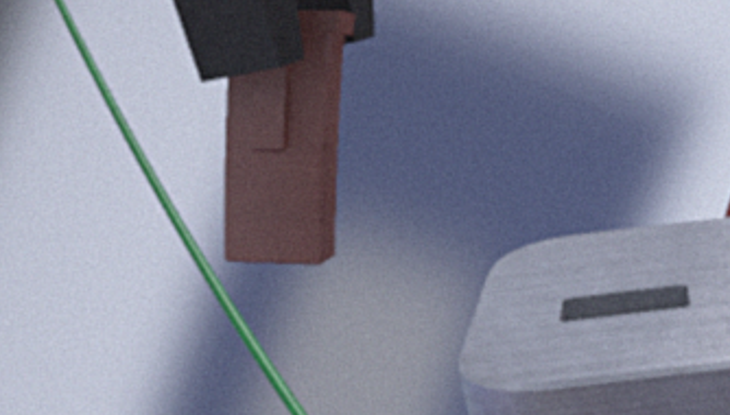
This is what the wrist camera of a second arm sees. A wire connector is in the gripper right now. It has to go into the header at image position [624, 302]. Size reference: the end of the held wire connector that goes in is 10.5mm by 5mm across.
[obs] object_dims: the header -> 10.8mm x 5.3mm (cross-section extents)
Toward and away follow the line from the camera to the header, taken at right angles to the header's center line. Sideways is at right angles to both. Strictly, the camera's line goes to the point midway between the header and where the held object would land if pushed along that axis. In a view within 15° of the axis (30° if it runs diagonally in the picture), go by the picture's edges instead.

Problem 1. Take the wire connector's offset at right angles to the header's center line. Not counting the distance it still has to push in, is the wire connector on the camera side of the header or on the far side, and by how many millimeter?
On the far side, 20 mm.
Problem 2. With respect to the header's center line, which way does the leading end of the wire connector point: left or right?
Left
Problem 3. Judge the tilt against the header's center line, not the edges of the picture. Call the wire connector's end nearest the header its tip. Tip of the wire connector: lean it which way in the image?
Right
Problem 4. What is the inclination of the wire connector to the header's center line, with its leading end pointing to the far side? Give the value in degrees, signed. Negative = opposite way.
-6
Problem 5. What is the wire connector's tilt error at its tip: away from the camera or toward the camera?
The tip is off by 6° toward the camera.
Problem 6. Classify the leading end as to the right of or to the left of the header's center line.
Left
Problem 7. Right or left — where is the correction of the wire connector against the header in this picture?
Right
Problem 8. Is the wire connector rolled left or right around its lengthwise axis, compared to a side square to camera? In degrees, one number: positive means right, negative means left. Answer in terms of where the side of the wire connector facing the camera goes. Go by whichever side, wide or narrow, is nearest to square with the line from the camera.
-20
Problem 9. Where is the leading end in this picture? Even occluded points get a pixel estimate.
(280, 259)
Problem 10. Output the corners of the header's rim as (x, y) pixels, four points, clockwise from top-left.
(562, 298), (687, 283), (691, 306), (559, 322)
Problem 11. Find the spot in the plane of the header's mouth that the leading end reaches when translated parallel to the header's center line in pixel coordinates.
(290, 301)
